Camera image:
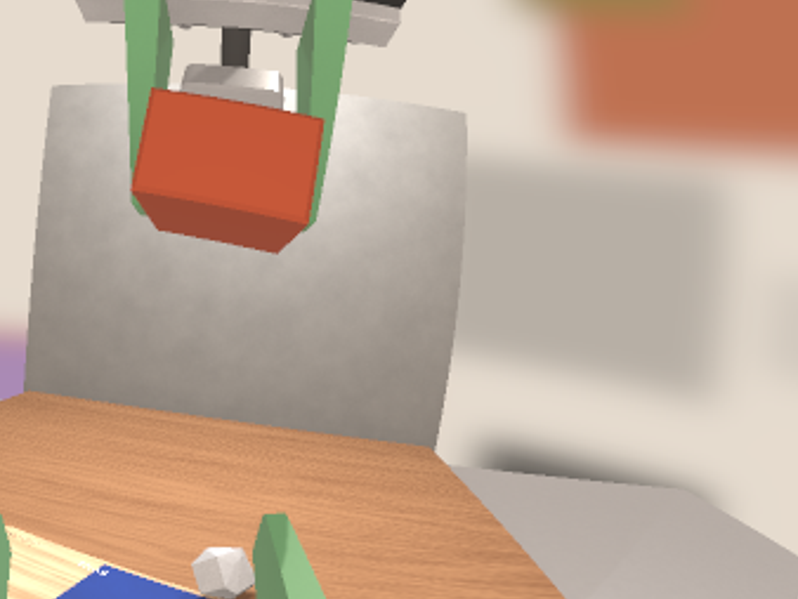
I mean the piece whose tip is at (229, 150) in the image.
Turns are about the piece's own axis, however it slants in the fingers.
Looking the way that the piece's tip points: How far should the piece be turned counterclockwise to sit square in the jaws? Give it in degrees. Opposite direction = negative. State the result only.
-5.6
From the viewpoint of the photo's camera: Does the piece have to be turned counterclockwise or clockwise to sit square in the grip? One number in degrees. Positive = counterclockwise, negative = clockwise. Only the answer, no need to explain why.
5.6
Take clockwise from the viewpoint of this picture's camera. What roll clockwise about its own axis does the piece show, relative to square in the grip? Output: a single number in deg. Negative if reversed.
5.6
